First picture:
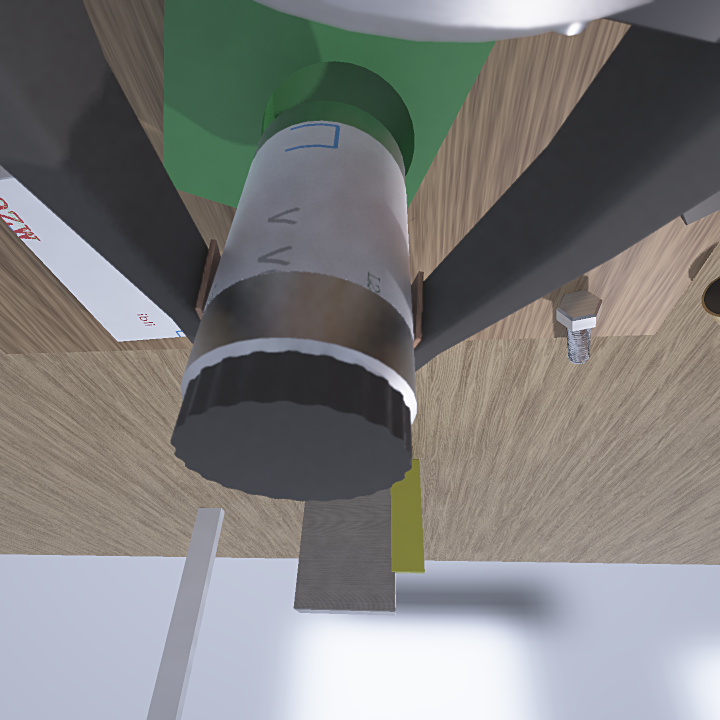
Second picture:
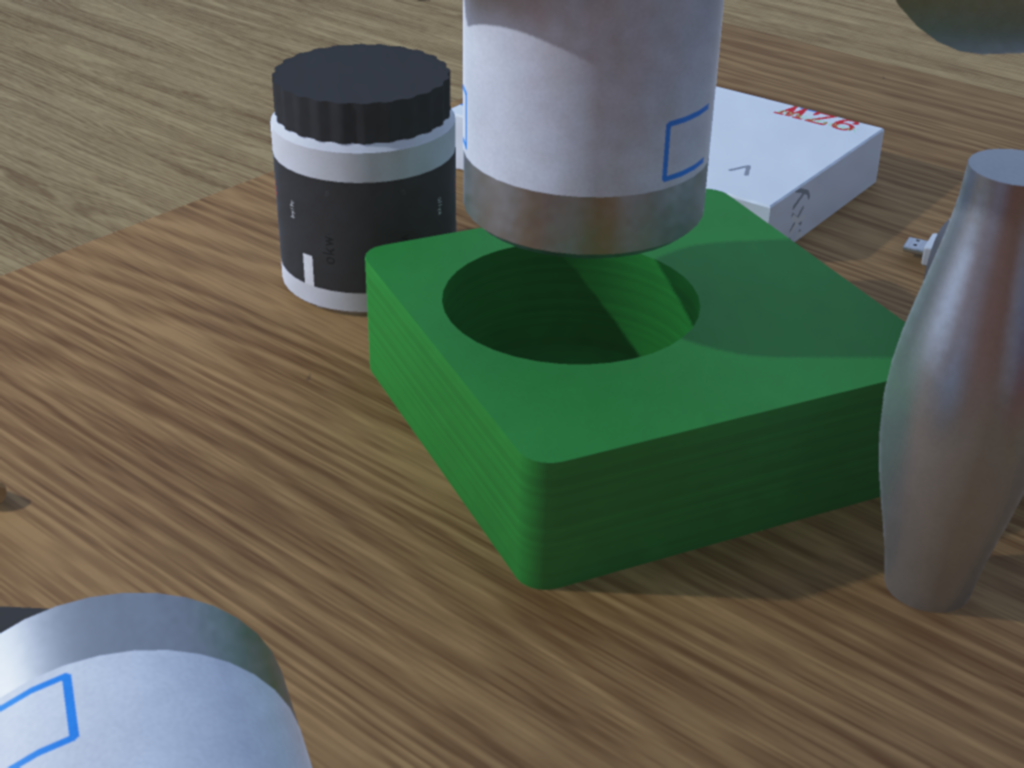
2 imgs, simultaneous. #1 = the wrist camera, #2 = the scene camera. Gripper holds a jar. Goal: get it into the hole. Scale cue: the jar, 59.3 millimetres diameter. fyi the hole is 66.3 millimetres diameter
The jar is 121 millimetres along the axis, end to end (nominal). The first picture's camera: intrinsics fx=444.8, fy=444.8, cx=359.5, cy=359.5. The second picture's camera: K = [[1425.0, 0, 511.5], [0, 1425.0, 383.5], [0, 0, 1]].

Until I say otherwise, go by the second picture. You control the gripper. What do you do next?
It's lined up and straight, so push it straight in.
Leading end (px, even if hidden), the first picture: (330, 177)
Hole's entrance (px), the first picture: (338, 147)
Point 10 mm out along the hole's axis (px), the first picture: (336, 159)
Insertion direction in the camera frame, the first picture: [0.03, -0.81, 0.59]
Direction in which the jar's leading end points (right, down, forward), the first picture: [0.03, -0.81, 0.59]
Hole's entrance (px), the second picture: (570, 298)
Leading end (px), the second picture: (583, 208)
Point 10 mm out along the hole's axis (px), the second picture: (572, 263)
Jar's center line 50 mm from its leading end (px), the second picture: (592, 8)
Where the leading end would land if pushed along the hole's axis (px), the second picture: (579, 298)
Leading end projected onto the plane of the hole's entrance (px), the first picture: (334, 143)
